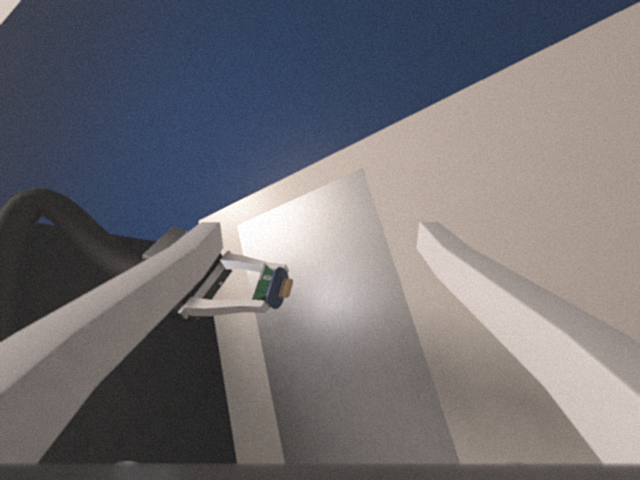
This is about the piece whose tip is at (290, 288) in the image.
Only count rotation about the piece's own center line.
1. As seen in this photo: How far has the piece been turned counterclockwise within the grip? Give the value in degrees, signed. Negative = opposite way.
18
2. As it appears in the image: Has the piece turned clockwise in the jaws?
No
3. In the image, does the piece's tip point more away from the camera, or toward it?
Toward
